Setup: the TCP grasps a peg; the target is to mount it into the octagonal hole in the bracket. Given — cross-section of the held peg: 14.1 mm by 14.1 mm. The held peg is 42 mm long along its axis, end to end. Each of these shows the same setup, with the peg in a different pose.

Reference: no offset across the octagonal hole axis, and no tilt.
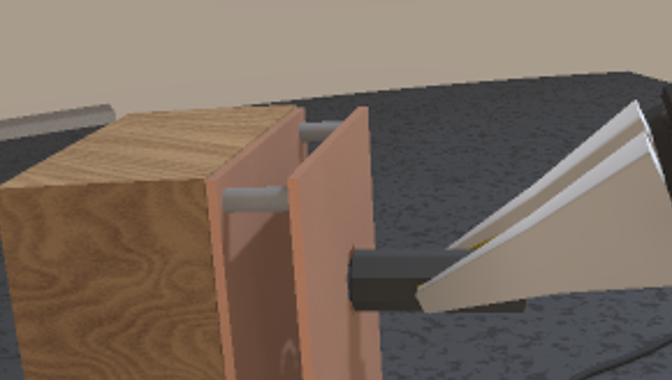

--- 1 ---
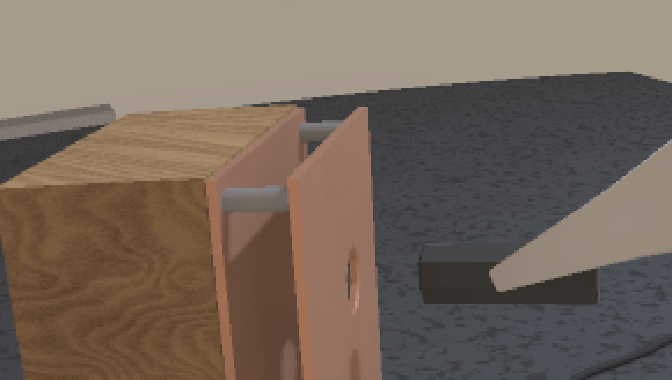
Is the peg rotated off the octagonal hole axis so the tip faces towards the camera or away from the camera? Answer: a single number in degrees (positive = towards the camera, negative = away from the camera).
-5
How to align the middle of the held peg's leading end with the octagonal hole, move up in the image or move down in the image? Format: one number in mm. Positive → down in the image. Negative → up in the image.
+1.7
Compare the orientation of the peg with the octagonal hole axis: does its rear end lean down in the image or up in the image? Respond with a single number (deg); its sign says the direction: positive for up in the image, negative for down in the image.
0
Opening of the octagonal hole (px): (353, 280)
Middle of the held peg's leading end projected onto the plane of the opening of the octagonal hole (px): (353, 273)

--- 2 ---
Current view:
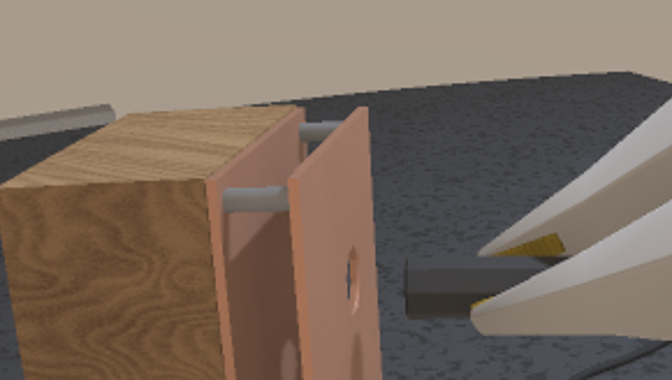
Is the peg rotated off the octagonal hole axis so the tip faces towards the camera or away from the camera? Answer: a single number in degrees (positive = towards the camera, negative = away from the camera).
+6
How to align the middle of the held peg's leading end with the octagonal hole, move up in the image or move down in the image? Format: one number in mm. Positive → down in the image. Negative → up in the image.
-1.9
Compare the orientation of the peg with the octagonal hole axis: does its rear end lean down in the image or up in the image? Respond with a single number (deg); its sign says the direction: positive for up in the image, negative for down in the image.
+1
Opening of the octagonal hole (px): (353, 280)
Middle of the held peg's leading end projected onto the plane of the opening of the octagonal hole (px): (355, 288)

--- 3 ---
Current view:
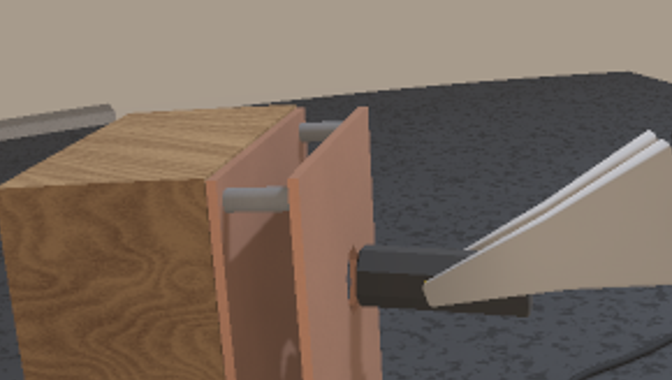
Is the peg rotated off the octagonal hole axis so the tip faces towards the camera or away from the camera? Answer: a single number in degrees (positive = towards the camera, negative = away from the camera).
-2
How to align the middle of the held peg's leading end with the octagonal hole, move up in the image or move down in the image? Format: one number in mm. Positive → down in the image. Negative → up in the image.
+1.3
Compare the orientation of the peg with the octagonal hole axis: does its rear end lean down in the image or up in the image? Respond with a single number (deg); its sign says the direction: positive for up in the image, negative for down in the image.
-3
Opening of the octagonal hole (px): (353, 280)
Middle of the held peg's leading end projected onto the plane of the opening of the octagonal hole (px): (354, 275)

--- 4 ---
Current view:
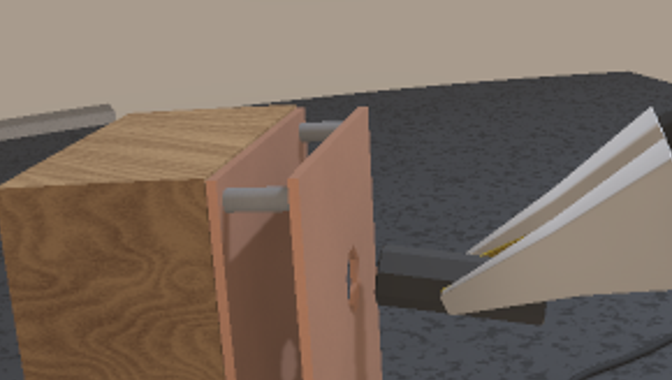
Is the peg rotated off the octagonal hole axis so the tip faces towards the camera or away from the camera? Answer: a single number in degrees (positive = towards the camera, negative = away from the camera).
+2
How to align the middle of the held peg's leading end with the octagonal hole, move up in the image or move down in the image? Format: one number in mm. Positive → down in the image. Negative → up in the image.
+1.5
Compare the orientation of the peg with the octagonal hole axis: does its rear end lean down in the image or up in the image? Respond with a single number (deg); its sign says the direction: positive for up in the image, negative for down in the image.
-7
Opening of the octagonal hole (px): (353, 280)
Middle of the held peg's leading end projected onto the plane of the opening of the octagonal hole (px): (358, 274)

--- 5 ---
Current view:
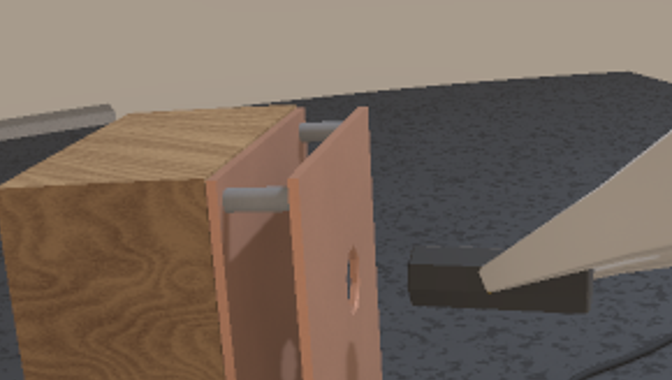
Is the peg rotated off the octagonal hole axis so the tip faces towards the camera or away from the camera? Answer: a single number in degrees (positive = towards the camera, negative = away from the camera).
-7
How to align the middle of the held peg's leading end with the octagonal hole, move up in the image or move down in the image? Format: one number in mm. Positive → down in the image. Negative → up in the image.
+1.2
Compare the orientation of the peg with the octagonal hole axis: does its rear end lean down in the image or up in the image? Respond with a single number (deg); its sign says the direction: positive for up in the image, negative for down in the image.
-2
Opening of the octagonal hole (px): (353, 280)
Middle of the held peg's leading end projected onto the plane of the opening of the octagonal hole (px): (350, 275)

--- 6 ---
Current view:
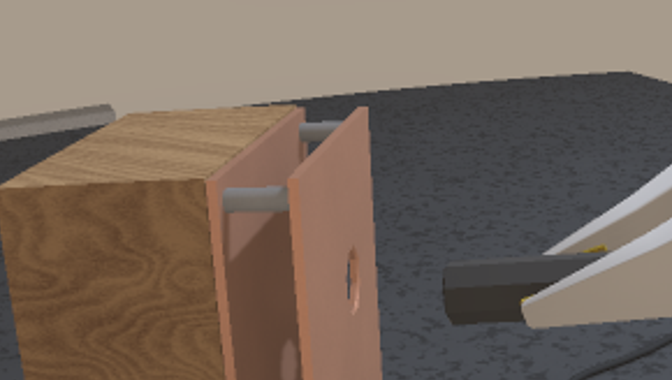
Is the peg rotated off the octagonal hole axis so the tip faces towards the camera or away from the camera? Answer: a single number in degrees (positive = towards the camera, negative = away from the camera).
-7
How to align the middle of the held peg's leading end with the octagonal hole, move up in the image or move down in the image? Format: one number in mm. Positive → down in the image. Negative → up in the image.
-3.1
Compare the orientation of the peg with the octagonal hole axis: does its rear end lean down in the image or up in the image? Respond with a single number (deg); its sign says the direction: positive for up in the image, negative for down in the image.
+4
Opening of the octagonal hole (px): (353, 280)
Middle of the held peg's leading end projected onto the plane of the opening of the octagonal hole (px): (350, 293)

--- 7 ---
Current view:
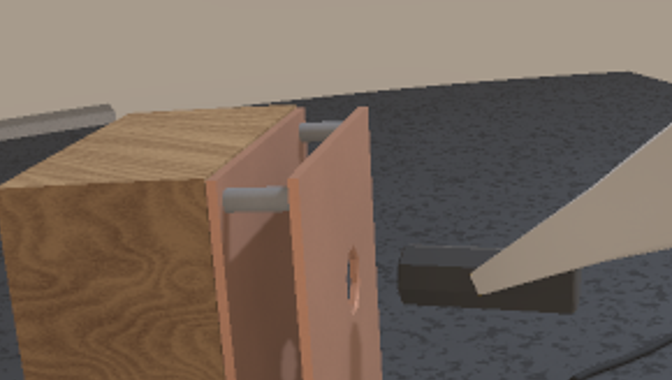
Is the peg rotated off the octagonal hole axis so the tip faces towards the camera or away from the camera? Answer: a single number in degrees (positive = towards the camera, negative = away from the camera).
-8
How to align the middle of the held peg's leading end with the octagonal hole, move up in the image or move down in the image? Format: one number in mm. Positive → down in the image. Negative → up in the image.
+1.5
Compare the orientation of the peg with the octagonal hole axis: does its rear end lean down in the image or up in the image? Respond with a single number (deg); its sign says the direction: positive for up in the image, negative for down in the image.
-3
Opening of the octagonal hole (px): (353, 280)
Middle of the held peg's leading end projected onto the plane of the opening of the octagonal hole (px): (354, 274)
